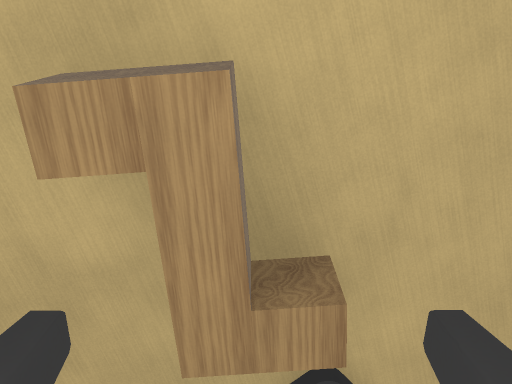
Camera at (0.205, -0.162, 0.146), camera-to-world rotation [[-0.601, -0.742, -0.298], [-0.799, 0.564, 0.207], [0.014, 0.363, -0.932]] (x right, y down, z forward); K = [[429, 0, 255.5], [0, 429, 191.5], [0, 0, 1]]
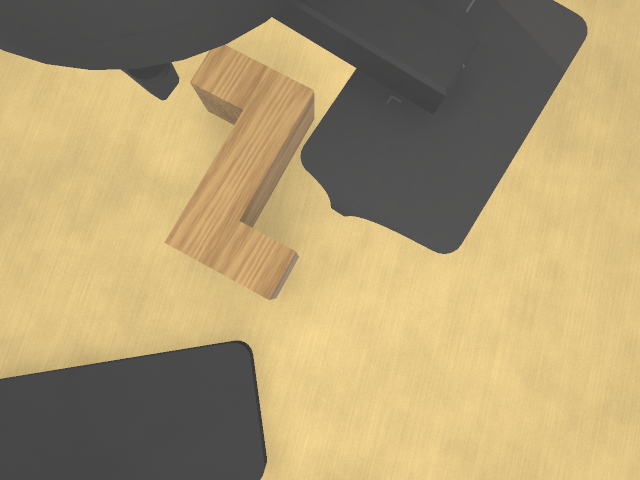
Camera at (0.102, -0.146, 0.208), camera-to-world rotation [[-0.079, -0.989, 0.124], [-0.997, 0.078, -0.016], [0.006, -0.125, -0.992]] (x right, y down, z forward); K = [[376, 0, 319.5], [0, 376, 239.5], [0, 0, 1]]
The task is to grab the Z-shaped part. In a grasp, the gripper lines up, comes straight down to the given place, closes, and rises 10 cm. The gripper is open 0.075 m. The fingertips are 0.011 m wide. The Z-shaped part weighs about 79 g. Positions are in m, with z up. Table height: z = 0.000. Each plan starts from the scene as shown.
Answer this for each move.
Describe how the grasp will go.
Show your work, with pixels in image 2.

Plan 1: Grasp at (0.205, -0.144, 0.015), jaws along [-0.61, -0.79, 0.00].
Open fingertips: (242, 62) and (357, 133)
Their height above the table: 0.015 m
Way in: a finger hits the Z-shaped part at (223, 44).
Answer: A finger hits the Z-shaped part on the way in.

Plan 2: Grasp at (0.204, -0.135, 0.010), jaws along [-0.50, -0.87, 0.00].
Open fingertips: (223, 78) and (345, 132)
Their height above the table: 0.010 m
Way in: a finger hits the Z-shaped part at (216, 47).
Answer: A finger hits the Z-shaped part on the way in.

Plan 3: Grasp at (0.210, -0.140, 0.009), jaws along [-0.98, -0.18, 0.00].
Open fingertips: (276, 36) and (310, 158)
Their height above the table: 0.009 m
Way in: clear.
The fingers overlap it by 0.022 m from their tips.
They meet a corner or a slope.
That's too steep for friction to hold.
Answer: It slips out as the fingers close.

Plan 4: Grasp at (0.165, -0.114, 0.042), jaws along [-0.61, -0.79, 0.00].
Open fingertips: (172, 114) and (307, 200)
Their height above the table: 0.042 m
Way in: clear.
Between the pads: nothing. They close 0.010 m short of it.
Answer: The fingers miss it, and close on air.

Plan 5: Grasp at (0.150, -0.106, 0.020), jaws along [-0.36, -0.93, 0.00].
Open fingertips: (163, 178) and (303, 220)
Their height above the table: 0.020 m
Way in: clear.
The fingers overlap it by 0.011 m from their tips.
Width at the pads: 0.027 m
Once gripped, the pads press on it about 10° from head-on.
Weight: about 79 g
Center of mass: (247, 174), 0.016 m horizontally from the middle of where it's gripped
The pads can hold that.
Answer: It's held firmly, and lifts cleanly.

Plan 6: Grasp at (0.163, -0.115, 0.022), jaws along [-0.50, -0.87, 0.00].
Open fingertips: (184, 143) and (315, 204)
Their height above the table: 0.022 m
Way in: clear.
The fingers overlap it by 0.010 m from their tips.
Width at the pads: 0.025 m
Once gripped, the pads press on it head-on.
Weight: about 79 g
Center of mass: (247, 174), 0.001 m horizontally from the middle of where it's gripped
The pads can hold that.
Answer: It's held firmly, and lifts cleanly.

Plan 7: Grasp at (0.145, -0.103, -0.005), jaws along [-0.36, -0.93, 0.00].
Open fingertips: (176, 199) and (300, 236)
Their height above the table: -0.005 m
Way in: a finger hits the table at (302, 229).
Answer: A finger hits the table on the way in.

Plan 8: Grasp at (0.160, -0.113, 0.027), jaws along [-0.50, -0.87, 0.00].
Open fingertips: (175, 144) and (310, 207)
Their height above the table: 0.027 m
Way in: clear.
The fingers overlap it by 0.005 m from their tips.
Width at the pads: 0.025 m
Once gripped, the pads press on it head-on.
Weight: about 79 g
Center of mass: (247, 174), 0.004 m horizontally from the middle of where it's gripped
The pads can hold that.
Answer: It's held firmly, and lifts cleanly.
